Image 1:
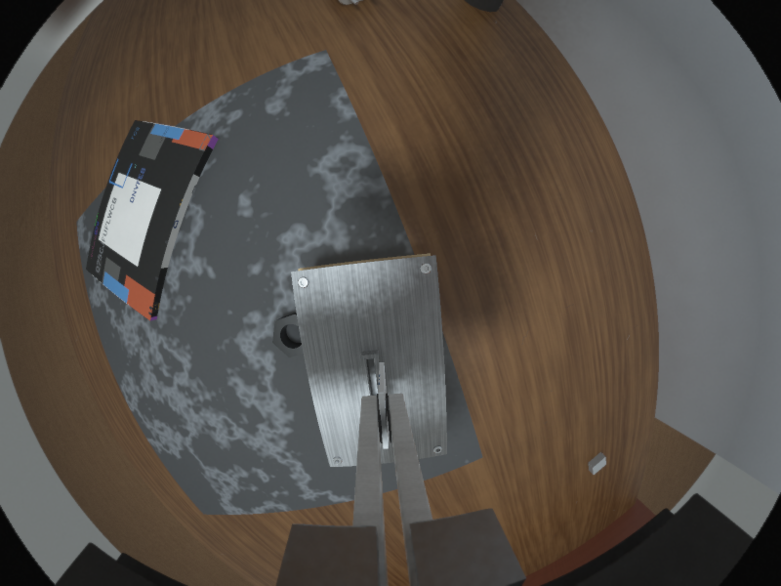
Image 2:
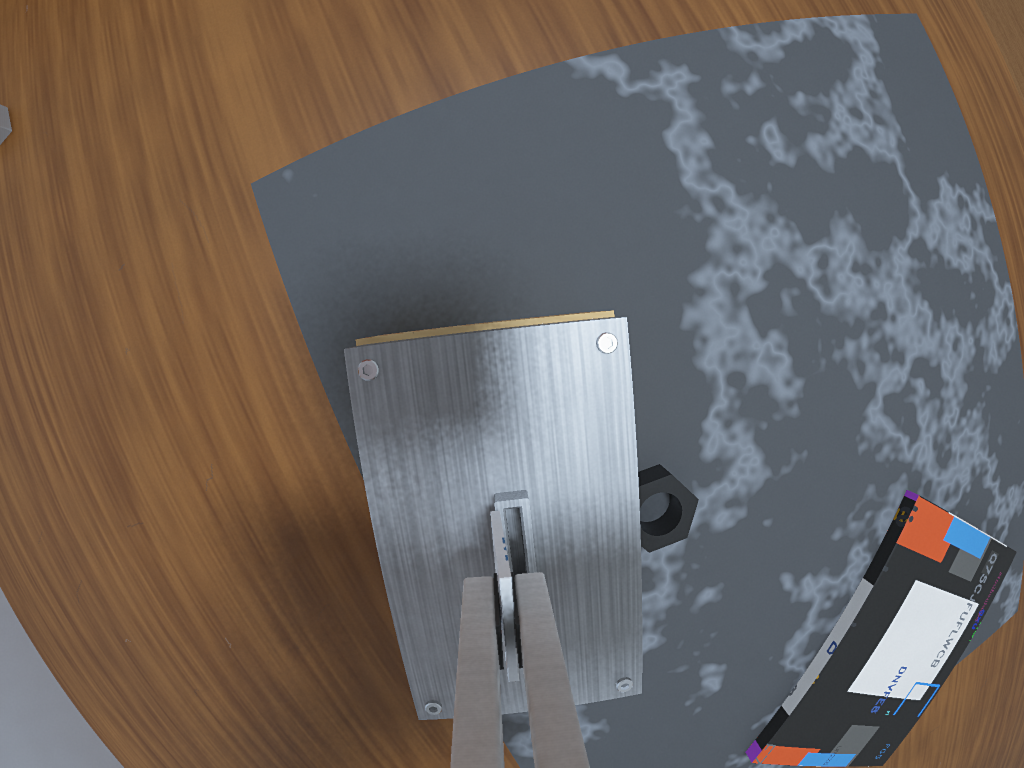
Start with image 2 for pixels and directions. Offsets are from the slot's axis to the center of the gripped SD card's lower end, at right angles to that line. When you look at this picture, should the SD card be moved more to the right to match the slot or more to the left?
right
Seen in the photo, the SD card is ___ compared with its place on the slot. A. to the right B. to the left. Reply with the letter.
B
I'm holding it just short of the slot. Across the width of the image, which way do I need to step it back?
To the right.
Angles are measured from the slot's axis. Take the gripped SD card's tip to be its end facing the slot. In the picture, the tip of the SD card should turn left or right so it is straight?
right
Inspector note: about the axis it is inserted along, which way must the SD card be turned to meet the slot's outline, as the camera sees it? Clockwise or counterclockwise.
counterclockwise
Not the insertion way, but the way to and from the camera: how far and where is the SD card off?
1.0 mm too close to the camera
